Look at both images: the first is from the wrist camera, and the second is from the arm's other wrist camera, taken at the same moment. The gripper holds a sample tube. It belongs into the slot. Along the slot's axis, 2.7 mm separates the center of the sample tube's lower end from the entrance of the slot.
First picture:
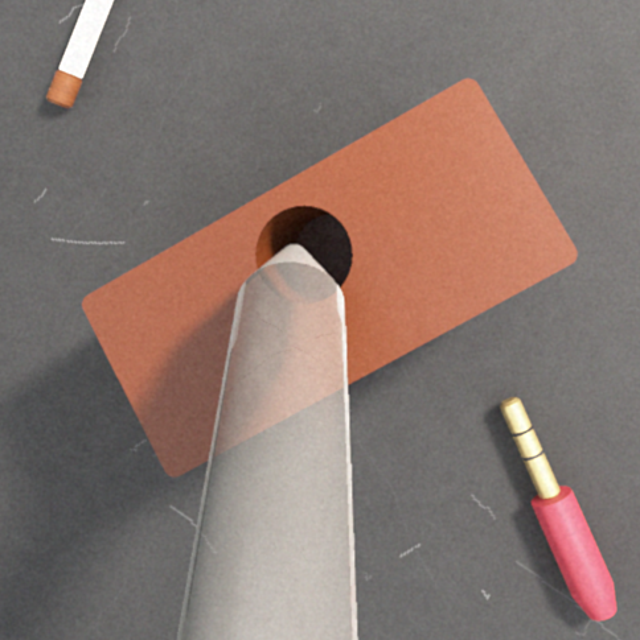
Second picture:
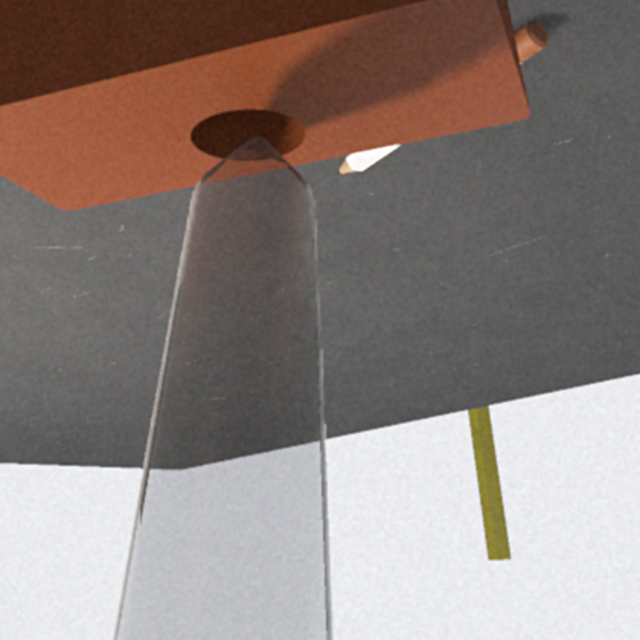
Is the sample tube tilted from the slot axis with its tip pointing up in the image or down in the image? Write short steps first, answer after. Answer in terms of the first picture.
Tip at (294,254)
50 mm back along its center line: (283,414)
If it were straight, that would be at (240,259)
The difference has a component of 160.3 px down in the image
At about 6.11 px/mm, that's 160.3 / 6.11 = 26.2 mm
Its tail end leans asin(26.2 / 50) = 32° that way, so its tip points up in the image
Answer: up
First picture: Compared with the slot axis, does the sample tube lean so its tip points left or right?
left
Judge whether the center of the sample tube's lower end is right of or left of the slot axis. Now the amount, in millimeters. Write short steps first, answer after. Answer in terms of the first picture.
Tip at (294,254), slot at (303,254)
Gap along the axis ≈ 2.7 mm
Pushed straight in, it lands at (296,254)
Its miss has a component of 7.5 px left
Scale that way ≈ 4.27 px/mm
Offset = 7.5 / 4.27 = 1.8 mm
Answer: 1.8 mm left
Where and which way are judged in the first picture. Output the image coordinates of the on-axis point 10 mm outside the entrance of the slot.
(296,255)
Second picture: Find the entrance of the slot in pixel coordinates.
(248,136)
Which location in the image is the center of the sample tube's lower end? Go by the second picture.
(257,149)
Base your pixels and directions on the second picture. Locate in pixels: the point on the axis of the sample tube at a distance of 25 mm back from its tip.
(252,227)
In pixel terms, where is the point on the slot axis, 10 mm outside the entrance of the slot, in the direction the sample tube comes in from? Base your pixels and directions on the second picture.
(249,183)
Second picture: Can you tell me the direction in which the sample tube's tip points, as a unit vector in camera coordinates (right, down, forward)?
[0.00, -0.48, 0.88]
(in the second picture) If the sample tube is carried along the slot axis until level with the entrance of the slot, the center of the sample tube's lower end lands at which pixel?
(257,136)
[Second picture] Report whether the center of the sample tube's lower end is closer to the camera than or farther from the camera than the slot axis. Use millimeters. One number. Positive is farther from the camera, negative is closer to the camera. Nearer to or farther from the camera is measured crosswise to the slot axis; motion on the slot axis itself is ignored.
+0.2
